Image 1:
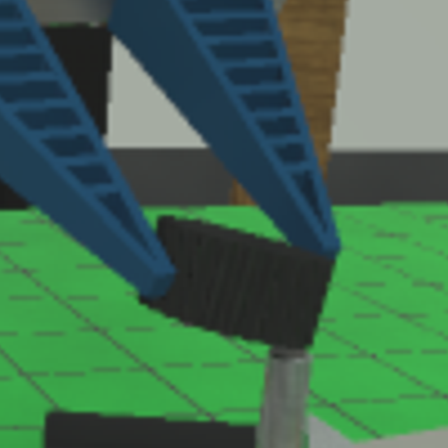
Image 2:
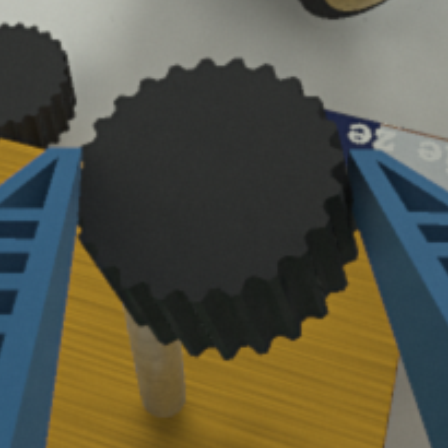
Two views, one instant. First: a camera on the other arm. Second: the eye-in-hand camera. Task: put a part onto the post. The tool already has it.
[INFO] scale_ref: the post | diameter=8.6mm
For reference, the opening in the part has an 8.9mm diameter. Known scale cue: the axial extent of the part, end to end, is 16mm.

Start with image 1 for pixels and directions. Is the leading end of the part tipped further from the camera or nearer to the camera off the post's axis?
Nearer
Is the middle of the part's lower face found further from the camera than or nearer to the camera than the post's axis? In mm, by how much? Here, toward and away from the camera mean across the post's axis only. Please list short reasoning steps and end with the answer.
Image 1: leading end at (223, 322), post at (290, 351)
Image 2: leading end at (230, 233), post at (138, 224)
Let g be the gap along the axis, d the offset away from image 1's camera, and s the offset to the right in image 1
s ≈ -12.9 mm
In image 1 it looks 4.0 mm out along the axis: 0.96 g + 0.29 d + 0.01 s = 4.0
In image 2 it looks -3.0 mm out along the axis: 0.5 g - 0.59 d + 0.64 s = -3.0
Solving: g = 5.6 mm, d = -4.2 mm
=> 4.2 mm nearer
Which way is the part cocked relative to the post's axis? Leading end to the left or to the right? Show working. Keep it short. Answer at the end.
Leading end at (223, 322)
10 mm back along its center line: (238, 270)
If it were straight, that would be at (229, 270)
The difference has a component of 8.8 px to the right
At about 5.45 px/mm, that's 8.8 / 5.45 = 1.6 mm
Its tail end leans asin(1.6 / 10) = 9° that way, so its leading end points to the left
=> Left
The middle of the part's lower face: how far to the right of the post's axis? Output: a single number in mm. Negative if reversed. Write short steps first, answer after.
Leading end at (223, 322), post at (290, 351)
Gap along the axis ≈ 5.6 mm
Pushed straight on, it lands at (220, 350)
Its miss has a component of 69.2 px to the left
Scale that way ≈ 5.35 px/mm
Offset = 69.2 / 5.35 = 12.9 mm
=> -12.9
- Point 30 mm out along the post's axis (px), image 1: (309, 195)
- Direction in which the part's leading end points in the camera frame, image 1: [-0.25, 0.95, 0.18]
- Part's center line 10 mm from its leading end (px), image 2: (213, 194)
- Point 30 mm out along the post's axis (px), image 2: (118, 94)
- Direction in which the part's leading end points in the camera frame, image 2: [0.28, 0.66, 0.70]
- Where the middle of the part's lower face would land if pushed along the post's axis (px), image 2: (230, 253)
